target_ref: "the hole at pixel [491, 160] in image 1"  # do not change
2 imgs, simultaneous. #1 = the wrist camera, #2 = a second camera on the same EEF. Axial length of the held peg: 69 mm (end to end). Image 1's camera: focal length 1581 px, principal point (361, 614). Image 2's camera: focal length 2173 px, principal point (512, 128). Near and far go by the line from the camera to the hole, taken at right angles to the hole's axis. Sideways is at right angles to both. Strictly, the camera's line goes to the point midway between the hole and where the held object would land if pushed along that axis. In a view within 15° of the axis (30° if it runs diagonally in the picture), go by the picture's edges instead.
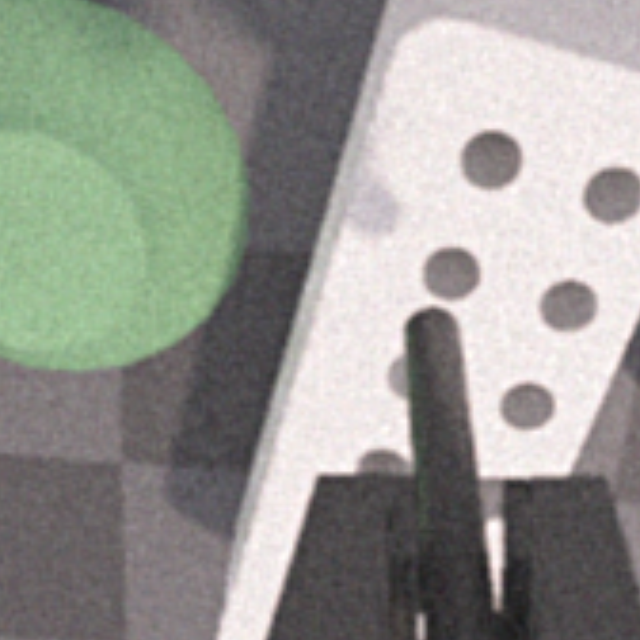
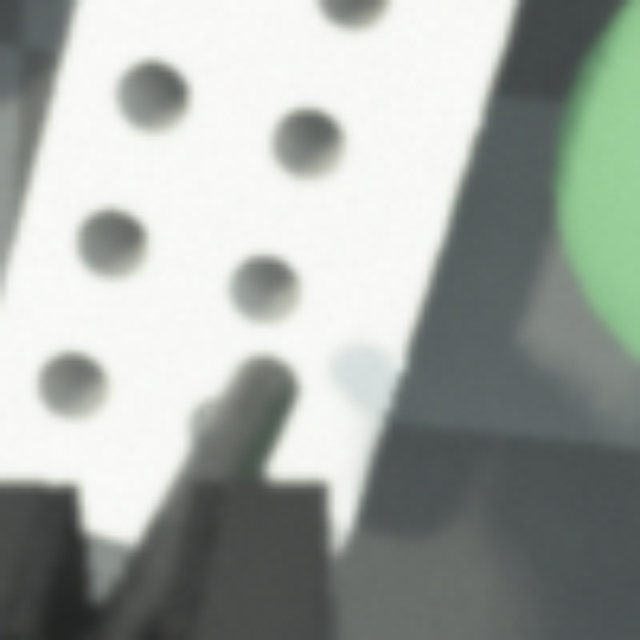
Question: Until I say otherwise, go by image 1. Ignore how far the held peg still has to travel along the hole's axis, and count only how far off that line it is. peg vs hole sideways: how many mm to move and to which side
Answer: 8 mm, right

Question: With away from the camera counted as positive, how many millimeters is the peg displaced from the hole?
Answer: 13 mm

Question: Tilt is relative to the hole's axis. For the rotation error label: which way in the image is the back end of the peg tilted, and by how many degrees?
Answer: Right, 3°

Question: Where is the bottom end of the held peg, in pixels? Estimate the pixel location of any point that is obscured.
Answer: (431, 328)

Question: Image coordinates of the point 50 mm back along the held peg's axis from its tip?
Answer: (455, 573)

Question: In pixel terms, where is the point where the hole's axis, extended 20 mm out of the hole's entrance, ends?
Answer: (495, 229)

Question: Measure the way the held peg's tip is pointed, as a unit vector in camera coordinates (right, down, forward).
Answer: [-0.01, -0.64, 0.77]

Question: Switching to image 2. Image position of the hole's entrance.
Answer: (222, 430)

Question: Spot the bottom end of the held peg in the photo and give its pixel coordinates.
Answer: (265, 384)

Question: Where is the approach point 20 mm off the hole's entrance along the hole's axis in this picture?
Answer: (193, 506)

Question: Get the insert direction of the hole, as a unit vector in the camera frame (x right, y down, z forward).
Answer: [0.02, -0.25, 0.97]

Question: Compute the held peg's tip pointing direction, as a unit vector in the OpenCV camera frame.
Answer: [0.07, -0.24, 0.97]

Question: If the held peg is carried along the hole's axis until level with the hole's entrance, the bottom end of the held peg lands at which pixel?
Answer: (290, 316)

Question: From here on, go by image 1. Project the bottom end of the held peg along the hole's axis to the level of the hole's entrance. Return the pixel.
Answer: (431, 254)

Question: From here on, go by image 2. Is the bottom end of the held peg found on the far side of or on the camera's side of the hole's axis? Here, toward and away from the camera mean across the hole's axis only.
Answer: Camera's side

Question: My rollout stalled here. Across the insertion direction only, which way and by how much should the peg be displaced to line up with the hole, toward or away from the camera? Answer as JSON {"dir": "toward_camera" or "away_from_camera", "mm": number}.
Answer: {"dir": "away_from_camera", "mm": 15}
